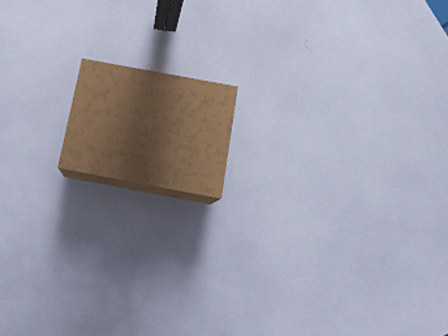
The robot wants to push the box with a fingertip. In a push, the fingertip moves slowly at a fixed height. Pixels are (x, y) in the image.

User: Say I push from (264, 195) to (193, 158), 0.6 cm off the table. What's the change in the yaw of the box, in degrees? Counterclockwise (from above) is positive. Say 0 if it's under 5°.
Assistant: 0
